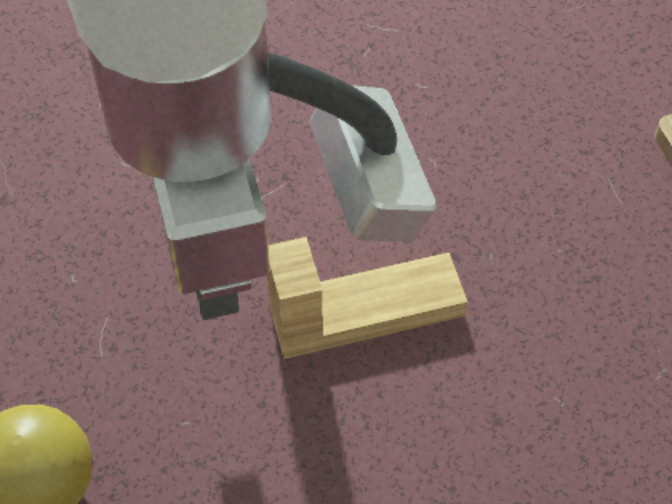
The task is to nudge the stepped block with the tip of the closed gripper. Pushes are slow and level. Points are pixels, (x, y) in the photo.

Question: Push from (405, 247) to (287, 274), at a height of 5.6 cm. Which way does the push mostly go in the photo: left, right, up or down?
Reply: left

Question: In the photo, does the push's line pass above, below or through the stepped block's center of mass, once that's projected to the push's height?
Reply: Through it

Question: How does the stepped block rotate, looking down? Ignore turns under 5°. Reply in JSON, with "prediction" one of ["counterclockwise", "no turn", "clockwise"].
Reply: {"prediction": "no turn"}
